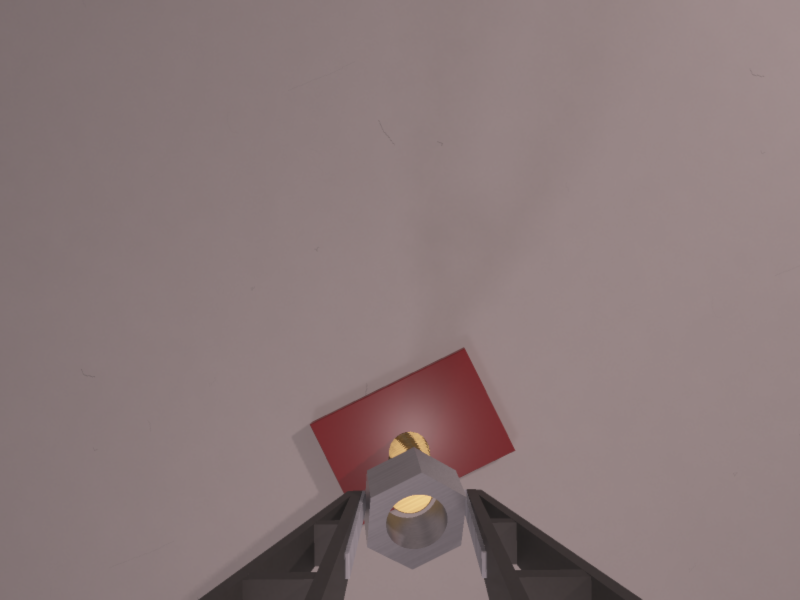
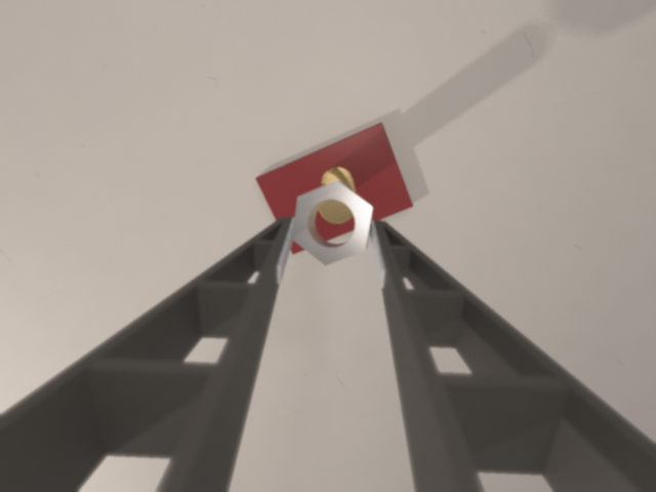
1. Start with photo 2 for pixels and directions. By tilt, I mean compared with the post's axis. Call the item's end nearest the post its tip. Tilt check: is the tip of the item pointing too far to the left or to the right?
right
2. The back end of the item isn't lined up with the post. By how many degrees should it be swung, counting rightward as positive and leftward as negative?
+8°
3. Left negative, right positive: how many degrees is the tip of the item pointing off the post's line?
8°
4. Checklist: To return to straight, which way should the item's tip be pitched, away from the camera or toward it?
The tip should be pitched 14° toward the camera.
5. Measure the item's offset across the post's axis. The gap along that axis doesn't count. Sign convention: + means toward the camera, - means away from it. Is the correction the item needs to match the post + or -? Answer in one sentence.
The correction is +.
